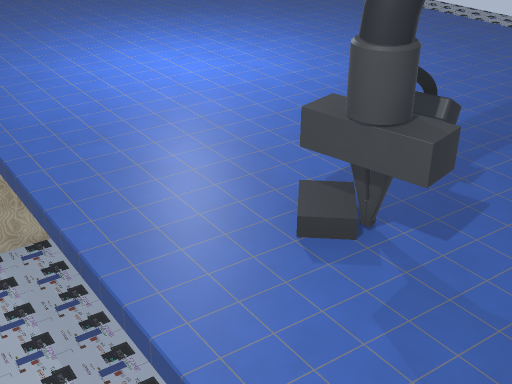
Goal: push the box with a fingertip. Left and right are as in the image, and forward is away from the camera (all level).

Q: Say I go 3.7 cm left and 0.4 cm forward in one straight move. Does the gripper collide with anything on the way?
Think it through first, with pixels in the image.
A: Path of the gripper's tip: [367, 223] to [331, 221]
Height above the table: 0.6 cm to 0.6 cm
After 0.1 cm, a finger hits the box at [356, 206].
Answer: Yes
